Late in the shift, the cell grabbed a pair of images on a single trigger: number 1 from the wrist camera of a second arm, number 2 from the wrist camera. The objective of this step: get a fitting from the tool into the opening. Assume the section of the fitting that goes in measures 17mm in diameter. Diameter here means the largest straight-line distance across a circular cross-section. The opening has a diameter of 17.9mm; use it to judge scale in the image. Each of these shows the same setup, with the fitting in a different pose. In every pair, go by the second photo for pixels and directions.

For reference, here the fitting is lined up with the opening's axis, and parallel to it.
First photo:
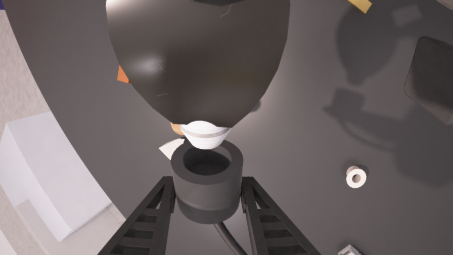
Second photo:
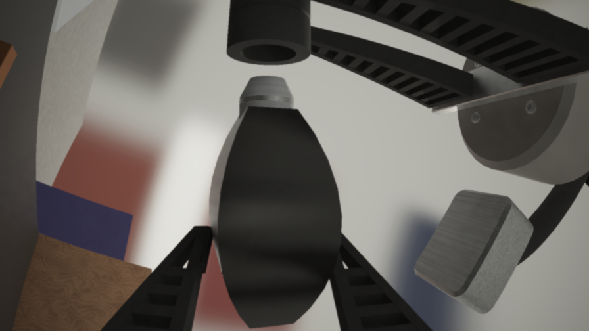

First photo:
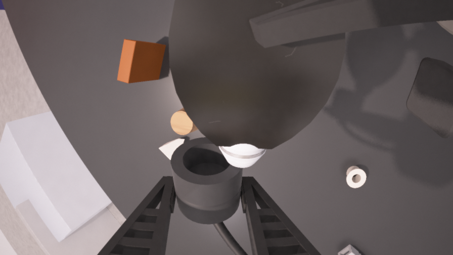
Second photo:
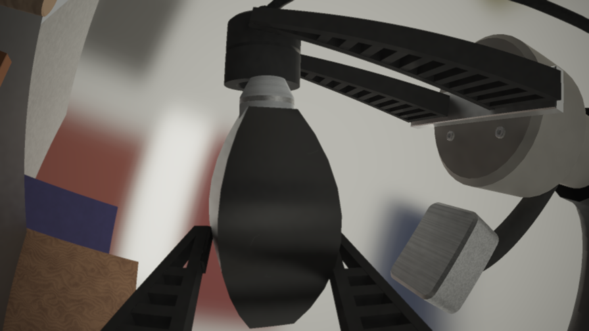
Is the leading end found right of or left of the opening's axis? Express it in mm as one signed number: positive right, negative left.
1.8

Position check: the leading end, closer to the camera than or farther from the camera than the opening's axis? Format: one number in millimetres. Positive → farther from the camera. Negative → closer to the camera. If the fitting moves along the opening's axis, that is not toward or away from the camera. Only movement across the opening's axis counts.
-12.4
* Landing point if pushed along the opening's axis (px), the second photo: [267, 78]
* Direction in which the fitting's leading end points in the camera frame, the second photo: [0.02, -1.00, -0.02]

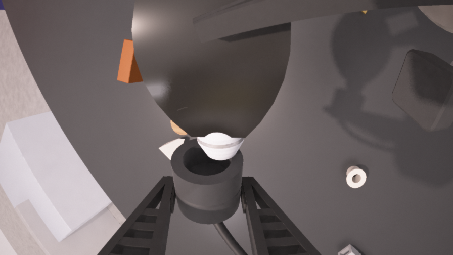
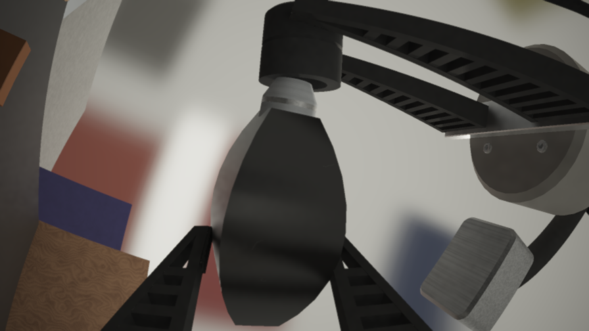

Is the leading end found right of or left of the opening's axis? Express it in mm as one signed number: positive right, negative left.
-1.9

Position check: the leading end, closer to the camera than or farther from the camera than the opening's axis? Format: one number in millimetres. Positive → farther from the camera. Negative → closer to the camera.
-5.8
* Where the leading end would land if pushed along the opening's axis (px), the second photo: [293, 79]
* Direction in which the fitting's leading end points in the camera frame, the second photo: [0.18, -0.98, -0.06]

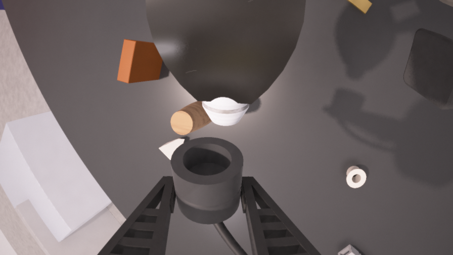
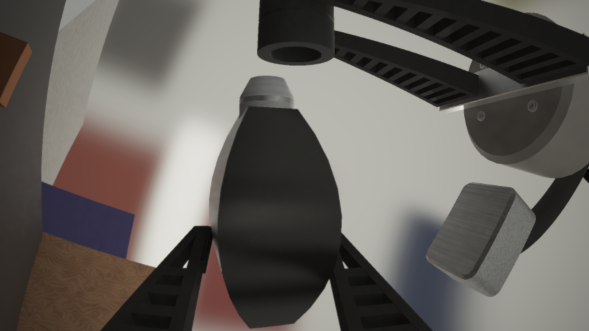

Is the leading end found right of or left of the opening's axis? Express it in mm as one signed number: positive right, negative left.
-9.1

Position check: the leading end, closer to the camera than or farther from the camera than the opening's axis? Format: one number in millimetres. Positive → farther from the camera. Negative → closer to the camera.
-8.3
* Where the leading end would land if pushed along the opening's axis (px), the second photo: [268, 46]
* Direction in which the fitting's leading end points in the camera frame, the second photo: [0.02, -1.00, -0.02]

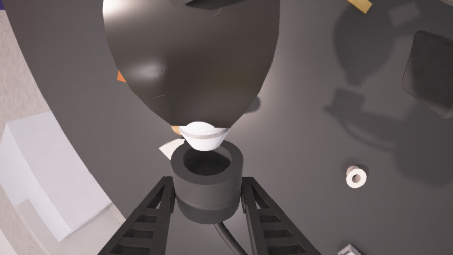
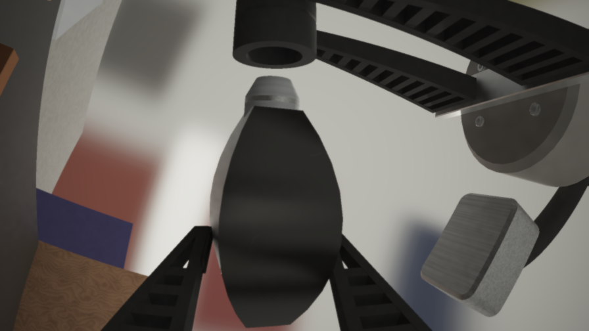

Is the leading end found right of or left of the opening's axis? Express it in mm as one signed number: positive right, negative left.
0.0

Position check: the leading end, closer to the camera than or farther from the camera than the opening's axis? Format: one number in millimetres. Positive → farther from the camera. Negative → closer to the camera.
0.2
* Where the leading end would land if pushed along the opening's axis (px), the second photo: [274, 56]
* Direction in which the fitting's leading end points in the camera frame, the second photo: [0.06, -1.00, -0.02]
